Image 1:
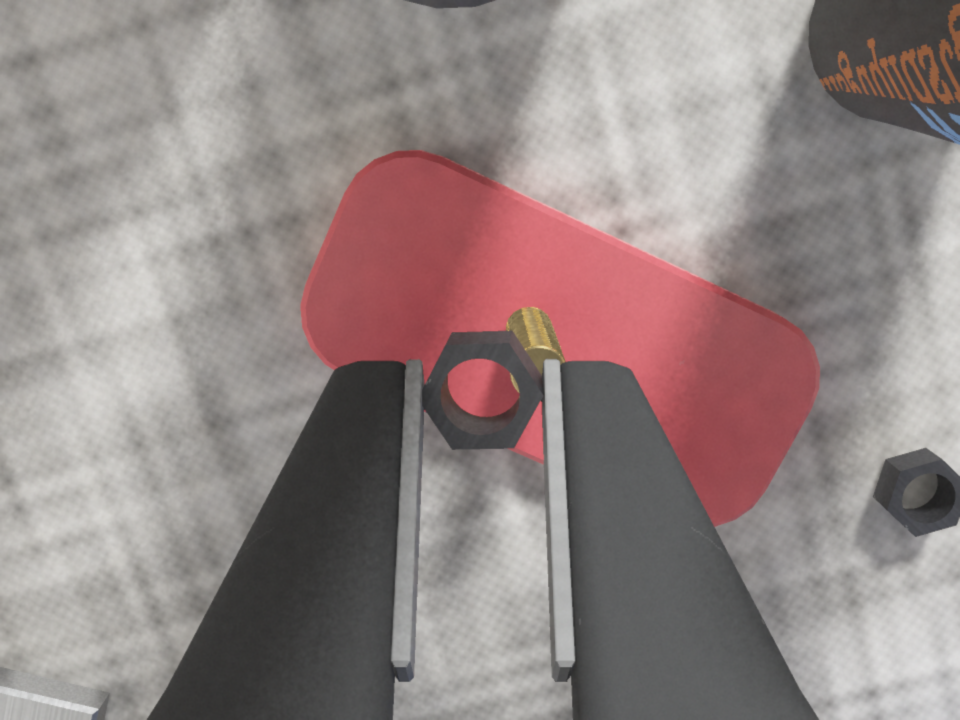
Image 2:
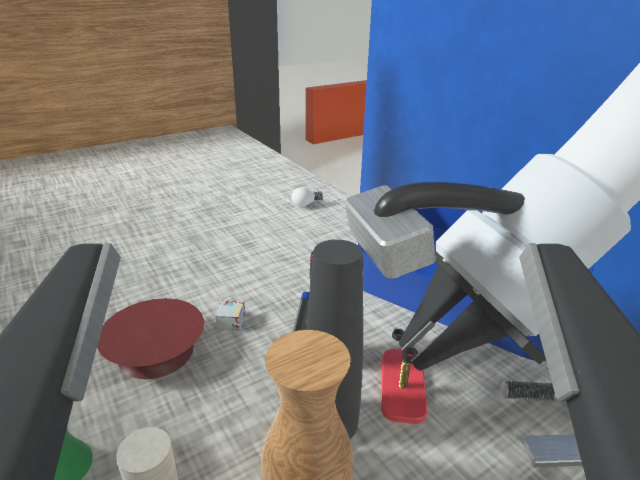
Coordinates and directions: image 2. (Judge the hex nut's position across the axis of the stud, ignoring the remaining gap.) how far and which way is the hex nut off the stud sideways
1.7 mm right

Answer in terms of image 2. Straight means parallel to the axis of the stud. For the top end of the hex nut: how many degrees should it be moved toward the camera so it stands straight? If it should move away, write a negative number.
-3°

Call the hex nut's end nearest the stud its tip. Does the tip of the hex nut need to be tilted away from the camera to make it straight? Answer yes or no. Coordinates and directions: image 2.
no

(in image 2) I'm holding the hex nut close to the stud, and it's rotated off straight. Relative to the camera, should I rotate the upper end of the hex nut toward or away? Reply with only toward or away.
away

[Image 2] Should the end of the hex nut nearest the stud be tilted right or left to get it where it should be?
right

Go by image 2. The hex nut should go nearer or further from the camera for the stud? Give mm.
Further, 5.5 mm.

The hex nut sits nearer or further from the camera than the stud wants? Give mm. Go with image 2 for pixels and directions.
Nearer, 5.5 mm.

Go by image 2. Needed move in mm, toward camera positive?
-5.5 mm
